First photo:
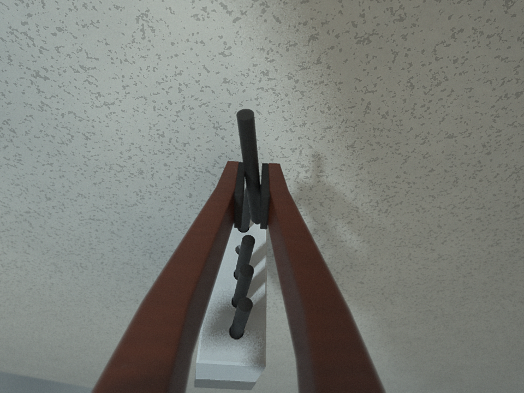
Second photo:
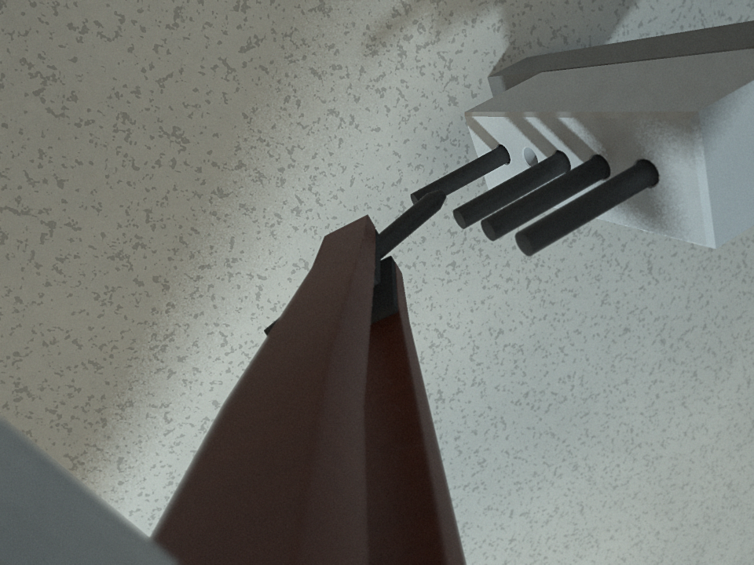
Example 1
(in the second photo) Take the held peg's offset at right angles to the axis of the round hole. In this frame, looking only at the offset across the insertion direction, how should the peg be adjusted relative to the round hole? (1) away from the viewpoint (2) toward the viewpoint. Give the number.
1
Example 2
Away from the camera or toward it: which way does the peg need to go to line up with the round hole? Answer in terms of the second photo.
away
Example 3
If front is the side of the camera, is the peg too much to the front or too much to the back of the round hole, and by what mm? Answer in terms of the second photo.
Too much to the front, 3 mm.
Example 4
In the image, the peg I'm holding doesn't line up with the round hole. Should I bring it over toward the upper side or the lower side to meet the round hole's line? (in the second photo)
lower
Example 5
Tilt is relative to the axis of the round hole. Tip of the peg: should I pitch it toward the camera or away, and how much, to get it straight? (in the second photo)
Away, 4°
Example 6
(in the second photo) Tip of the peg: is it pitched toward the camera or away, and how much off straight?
Toward, 4°
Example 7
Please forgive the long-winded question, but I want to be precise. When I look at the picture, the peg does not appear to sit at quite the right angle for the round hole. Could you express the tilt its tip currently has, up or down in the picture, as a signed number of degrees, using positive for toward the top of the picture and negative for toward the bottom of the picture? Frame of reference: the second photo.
+11°
